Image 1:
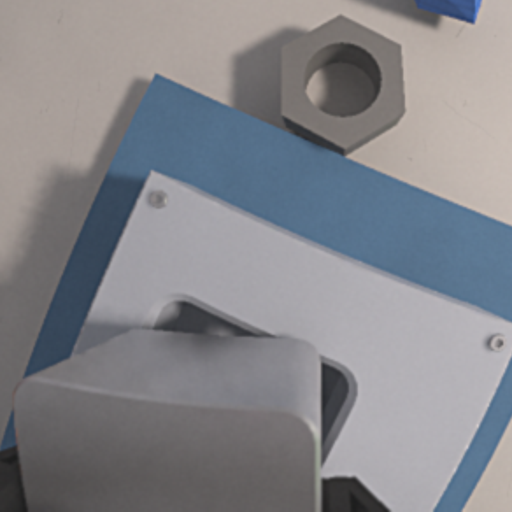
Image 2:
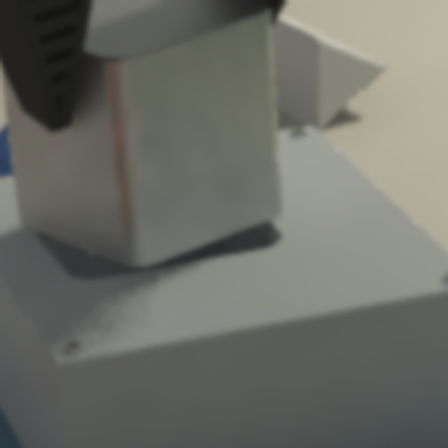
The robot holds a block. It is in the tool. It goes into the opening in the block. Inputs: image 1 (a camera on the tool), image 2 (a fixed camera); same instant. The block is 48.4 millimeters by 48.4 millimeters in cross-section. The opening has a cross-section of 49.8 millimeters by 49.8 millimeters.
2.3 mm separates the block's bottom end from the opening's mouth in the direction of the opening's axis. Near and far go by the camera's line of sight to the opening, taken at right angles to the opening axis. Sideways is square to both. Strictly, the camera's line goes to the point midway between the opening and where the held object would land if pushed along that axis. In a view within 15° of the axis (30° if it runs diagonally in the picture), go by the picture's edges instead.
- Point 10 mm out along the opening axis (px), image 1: [212, 438]
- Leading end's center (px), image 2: [150, 217]
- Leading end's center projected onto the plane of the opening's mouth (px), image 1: [219, 425]
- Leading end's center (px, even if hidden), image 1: [218, 428]
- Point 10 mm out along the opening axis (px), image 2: [147, 185]
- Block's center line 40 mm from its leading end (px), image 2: [135, 52]
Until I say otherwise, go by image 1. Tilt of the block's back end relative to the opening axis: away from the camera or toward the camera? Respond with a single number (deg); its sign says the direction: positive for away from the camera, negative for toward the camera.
0.0
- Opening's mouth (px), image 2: [150, 225]
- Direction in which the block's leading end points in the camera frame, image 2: [0.05, 0.83, 0.56]
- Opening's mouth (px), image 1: [220, 423]
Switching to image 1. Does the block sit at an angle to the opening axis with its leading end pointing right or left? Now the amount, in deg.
0.0°
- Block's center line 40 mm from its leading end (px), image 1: [174, 507]
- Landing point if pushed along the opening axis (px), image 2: [151, 226]
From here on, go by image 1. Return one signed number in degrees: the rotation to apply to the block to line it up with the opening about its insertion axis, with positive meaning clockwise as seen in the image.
23.5
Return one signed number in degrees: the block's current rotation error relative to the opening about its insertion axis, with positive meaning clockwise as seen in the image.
-23.5
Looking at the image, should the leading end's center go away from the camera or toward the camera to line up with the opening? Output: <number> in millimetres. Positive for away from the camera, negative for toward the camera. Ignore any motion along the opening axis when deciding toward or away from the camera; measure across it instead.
-0.7
